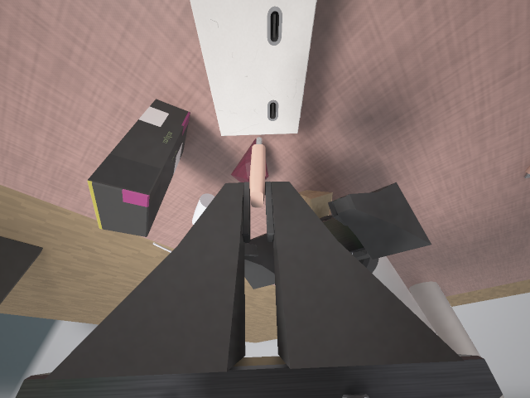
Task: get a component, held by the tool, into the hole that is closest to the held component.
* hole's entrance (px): (272, 111)
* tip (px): (259, 144)
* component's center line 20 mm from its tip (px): (258, 175)
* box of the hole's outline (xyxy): [269, 102, 276, 118]
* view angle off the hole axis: 32 deg
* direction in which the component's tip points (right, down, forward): [0.01, -0.79, 0.62]
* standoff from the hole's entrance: 19 mm
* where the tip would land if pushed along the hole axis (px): (258, 120)
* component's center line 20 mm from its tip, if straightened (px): (260, 177)
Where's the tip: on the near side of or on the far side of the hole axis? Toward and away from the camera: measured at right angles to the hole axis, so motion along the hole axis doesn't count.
far side
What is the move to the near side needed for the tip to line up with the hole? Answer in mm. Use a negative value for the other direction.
5
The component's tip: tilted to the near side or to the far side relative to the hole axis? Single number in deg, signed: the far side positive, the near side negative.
3
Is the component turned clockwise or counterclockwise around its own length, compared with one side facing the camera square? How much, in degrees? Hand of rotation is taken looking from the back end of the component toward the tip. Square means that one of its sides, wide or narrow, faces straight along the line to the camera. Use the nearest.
3 deg counterclockwise
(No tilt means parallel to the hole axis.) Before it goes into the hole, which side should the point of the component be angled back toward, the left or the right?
It should be angled back toward the left.
